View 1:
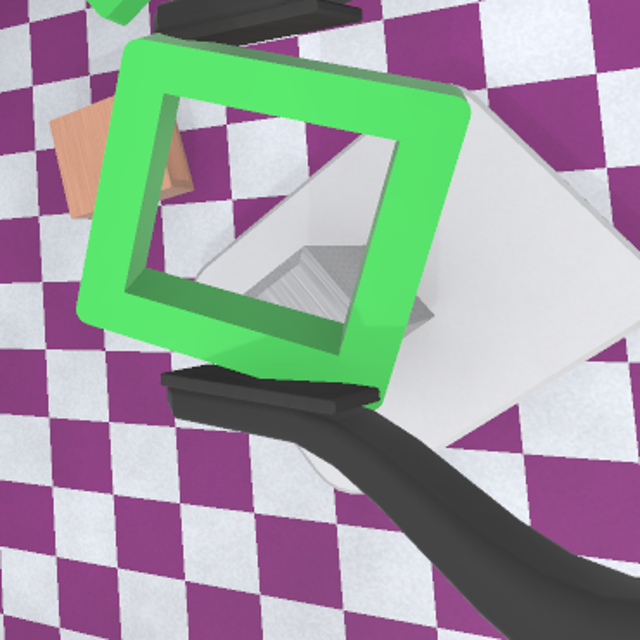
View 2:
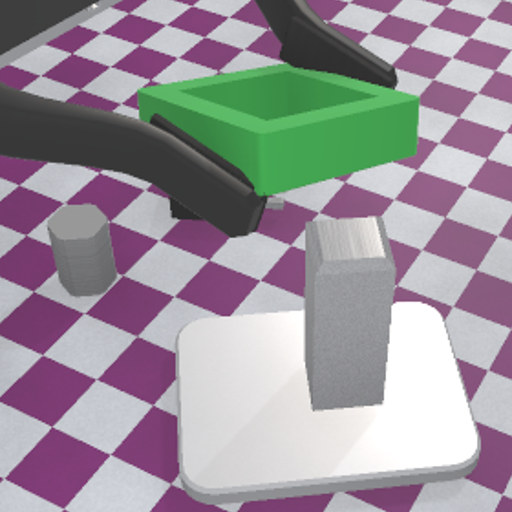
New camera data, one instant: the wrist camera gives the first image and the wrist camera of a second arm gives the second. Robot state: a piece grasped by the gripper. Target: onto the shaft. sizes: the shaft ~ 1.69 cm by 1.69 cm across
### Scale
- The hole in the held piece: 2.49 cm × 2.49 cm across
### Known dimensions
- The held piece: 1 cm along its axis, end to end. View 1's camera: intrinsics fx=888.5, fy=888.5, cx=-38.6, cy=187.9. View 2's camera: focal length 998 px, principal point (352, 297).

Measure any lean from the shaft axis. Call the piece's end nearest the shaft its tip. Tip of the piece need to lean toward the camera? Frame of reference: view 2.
No
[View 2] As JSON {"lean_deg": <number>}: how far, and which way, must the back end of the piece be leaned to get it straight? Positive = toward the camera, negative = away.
{"lean_deg": 19.0}
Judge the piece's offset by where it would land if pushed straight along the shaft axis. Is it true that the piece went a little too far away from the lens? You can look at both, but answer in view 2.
No
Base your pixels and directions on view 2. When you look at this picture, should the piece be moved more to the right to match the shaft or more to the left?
right
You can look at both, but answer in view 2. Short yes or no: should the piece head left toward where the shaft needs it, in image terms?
No
